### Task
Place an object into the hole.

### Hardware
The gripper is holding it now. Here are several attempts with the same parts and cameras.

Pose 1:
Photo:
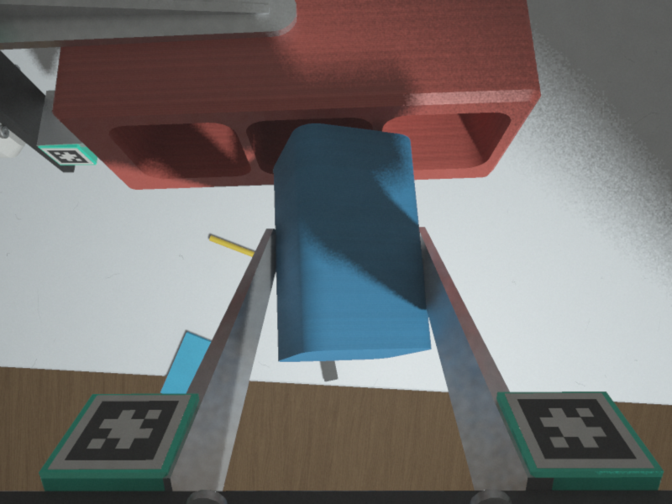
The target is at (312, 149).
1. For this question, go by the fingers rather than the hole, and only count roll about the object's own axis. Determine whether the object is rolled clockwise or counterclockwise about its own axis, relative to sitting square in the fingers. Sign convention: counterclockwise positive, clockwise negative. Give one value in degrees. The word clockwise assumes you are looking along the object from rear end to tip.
-20
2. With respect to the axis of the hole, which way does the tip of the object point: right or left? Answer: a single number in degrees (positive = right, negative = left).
-1
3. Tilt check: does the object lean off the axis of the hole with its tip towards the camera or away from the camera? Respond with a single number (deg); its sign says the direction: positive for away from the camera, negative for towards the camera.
0
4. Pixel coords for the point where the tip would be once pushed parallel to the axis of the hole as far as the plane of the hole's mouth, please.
(338, 148)
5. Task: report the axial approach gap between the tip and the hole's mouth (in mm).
3.0

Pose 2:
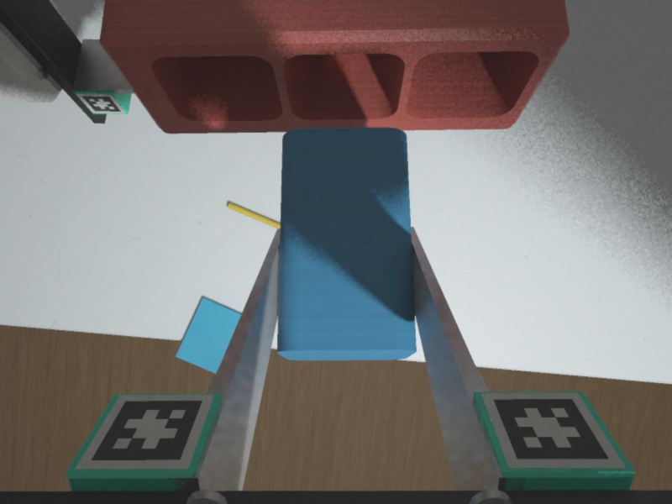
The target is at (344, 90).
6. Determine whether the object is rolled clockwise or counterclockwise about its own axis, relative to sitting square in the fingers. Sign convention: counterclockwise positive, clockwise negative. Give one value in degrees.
0
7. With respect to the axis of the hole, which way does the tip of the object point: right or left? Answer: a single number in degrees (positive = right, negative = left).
0
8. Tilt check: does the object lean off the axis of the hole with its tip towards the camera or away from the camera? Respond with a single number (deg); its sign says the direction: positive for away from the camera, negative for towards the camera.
0
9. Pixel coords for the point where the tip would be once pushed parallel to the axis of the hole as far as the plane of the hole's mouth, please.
(344, 90)
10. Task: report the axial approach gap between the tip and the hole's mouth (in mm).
25.3

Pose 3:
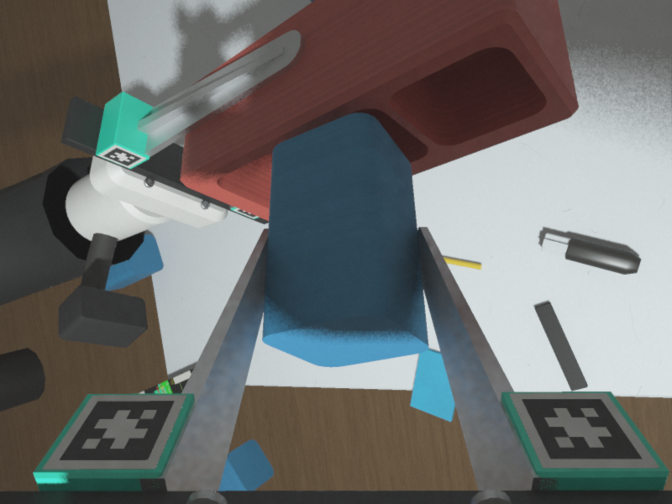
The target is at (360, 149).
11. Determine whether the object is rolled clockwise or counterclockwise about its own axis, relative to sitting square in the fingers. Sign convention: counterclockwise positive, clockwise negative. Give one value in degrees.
29
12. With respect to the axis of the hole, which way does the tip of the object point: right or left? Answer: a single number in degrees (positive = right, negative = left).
-1
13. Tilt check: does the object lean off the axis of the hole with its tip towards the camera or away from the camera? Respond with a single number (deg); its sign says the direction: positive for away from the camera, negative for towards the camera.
7
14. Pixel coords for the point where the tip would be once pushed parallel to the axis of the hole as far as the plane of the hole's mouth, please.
(343, 139)
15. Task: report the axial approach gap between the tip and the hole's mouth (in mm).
8.8

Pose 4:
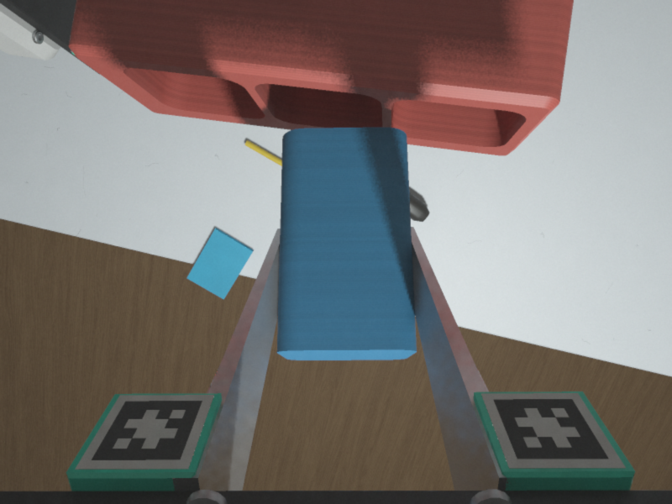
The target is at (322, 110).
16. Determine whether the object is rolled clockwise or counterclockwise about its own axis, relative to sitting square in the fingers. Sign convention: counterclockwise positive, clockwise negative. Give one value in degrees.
0
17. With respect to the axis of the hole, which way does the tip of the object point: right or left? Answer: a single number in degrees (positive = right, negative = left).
-8
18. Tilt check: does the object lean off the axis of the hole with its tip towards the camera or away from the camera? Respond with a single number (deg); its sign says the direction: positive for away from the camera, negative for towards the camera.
14
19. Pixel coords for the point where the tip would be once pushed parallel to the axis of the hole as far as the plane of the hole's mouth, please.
(350, 117)
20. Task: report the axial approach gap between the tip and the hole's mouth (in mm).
13.6

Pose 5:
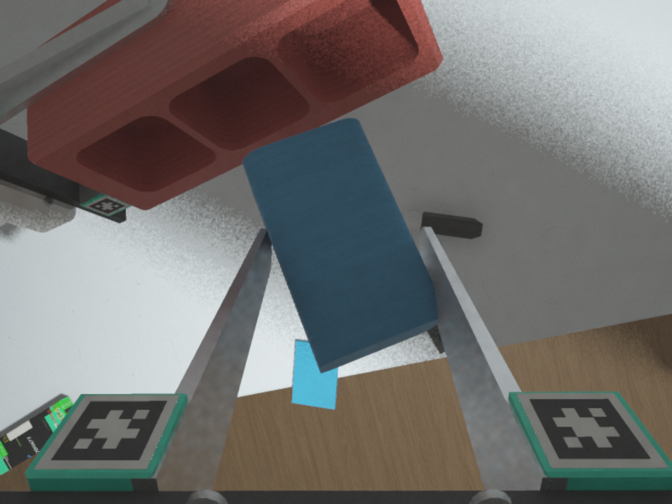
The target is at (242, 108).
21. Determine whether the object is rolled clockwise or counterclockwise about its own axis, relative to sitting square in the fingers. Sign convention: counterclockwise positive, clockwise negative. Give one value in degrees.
-3
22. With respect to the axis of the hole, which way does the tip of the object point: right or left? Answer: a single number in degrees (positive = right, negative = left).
-8
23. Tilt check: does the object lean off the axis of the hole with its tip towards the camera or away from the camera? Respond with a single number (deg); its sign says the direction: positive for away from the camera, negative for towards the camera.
-5
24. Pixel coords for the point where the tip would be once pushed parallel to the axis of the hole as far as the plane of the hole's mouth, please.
(288, 98)
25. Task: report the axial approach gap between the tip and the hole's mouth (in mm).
26.8

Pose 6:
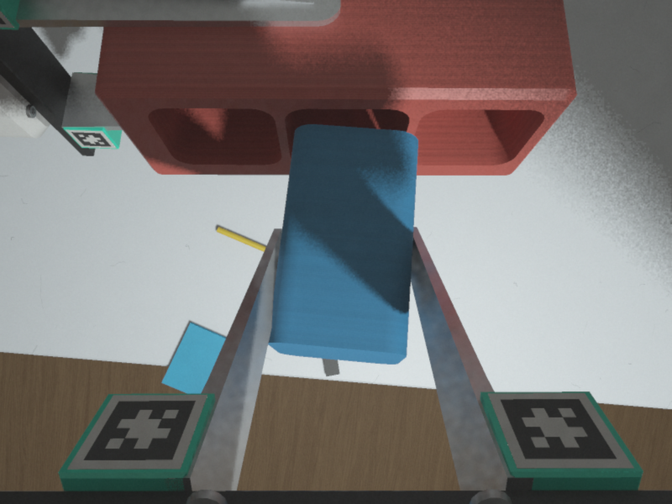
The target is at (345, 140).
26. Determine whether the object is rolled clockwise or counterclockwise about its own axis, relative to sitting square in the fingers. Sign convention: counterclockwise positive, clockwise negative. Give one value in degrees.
0
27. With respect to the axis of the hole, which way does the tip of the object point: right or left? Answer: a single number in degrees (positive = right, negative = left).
6
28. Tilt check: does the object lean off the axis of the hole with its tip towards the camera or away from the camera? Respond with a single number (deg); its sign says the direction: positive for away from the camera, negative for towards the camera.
1
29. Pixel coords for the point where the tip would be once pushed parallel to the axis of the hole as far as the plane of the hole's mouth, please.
(355, 138)
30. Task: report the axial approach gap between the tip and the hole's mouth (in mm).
6.8

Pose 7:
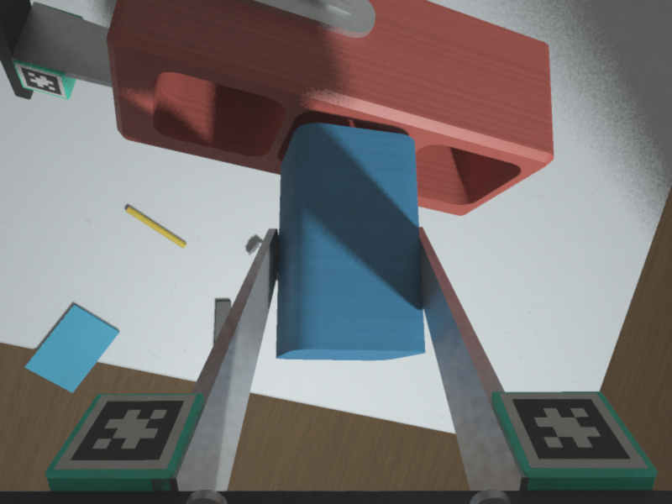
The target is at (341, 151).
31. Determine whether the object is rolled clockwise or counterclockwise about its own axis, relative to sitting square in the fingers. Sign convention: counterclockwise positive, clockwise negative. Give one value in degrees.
-17
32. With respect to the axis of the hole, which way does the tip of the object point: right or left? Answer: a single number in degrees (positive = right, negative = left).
-5
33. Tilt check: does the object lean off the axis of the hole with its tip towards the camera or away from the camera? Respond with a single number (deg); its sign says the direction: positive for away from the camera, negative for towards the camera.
-2
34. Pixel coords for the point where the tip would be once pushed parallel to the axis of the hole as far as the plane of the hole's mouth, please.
(345, 144)
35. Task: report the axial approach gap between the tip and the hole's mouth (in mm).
4.6

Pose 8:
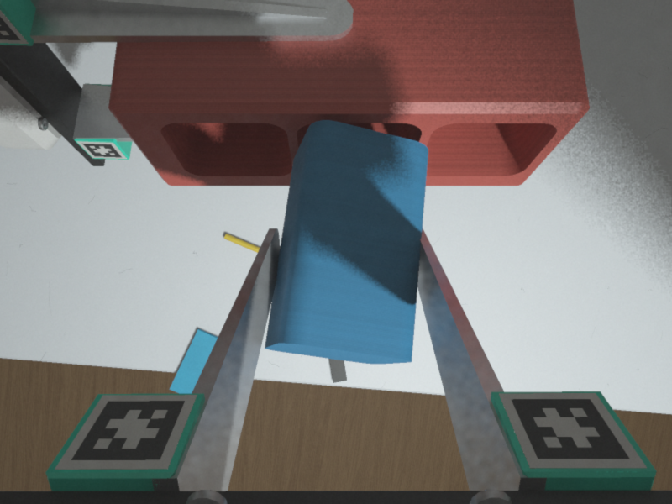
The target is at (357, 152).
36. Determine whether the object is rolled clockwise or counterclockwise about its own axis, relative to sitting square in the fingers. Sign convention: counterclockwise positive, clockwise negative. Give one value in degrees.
-16
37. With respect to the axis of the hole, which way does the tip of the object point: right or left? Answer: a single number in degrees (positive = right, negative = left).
7
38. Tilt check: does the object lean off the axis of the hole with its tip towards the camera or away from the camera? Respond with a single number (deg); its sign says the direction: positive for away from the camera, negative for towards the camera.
0
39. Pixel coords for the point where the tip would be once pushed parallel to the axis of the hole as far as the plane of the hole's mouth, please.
(357, 148)
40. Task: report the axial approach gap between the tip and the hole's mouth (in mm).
3.0
